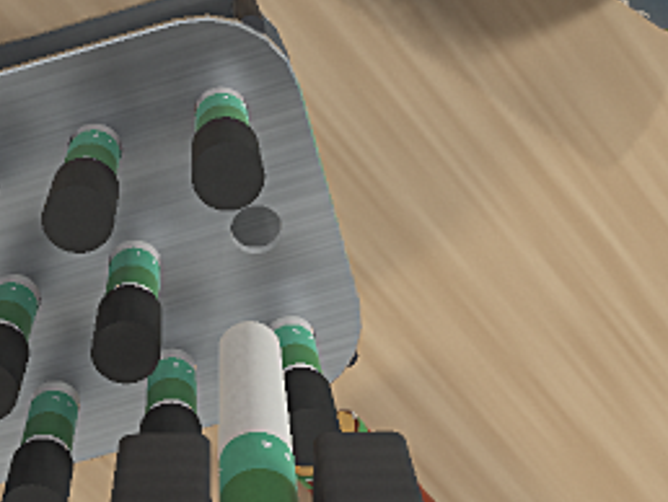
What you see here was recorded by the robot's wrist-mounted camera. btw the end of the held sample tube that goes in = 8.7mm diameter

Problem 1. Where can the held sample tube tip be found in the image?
(249, 346)
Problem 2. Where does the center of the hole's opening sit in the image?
(256, 229)
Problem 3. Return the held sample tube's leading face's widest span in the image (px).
55
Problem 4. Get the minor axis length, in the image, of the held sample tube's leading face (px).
49
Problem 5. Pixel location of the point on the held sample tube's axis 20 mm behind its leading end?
(254, 425)
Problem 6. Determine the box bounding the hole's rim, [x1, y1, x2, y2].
[230, 205, 282, 253]
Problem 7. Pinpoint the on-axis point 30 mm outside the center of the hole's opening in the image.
(269, 306)
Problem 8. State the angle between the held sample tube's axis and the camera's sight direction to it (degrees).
29
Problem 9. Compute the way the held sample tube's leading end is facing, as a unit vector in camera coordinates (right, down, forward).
[-0.01, -0.30, 0.95]
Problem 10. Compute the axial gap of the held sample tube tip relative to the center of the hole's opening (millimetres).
40.8
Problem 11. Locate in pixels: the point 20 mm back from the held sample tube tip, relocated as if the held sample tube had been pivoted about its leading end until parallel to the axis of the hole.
(258, 425)
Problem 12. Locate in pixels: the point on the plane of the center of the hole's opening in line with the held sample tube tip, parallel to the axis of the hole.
(236, 233)
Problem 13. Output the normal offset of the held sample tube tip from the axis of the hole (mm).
3.7
